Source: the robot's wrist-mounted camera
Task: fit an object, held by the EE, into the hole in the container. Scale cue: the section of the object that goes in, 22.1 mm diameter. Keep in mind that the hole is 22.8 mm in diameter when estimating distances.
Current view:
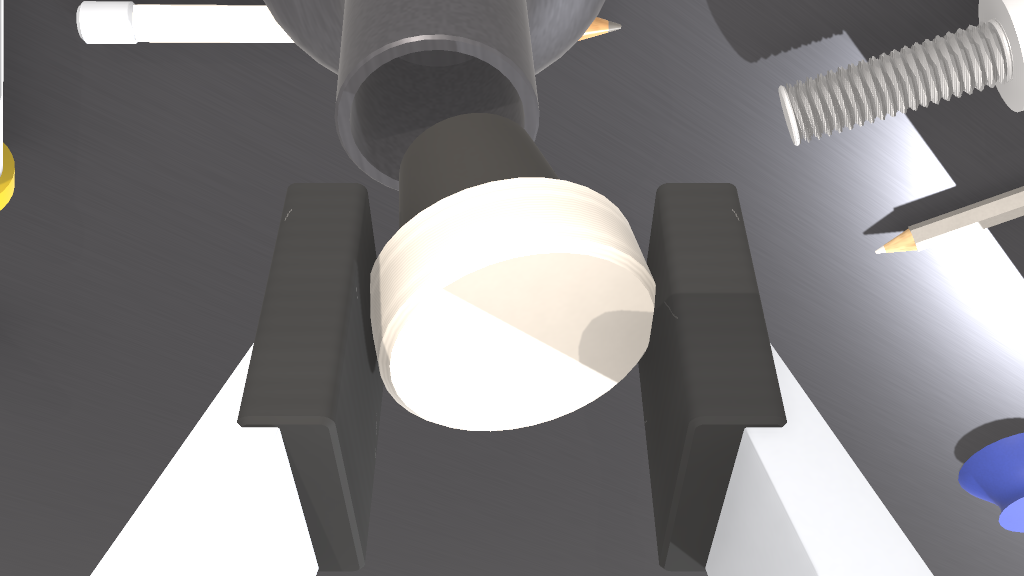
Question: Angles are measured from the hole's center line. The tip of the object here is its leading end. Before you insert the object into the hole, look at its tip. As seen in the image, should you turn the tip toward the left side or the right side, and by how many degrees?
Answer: The right side, 10 degrees

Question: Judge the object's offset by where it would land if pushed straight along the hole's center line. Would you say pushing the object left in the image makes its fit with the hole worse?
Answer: No

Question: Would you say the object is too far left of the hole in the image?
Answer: No

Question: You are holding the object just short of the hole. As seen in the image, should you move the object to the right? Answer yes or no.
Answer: No
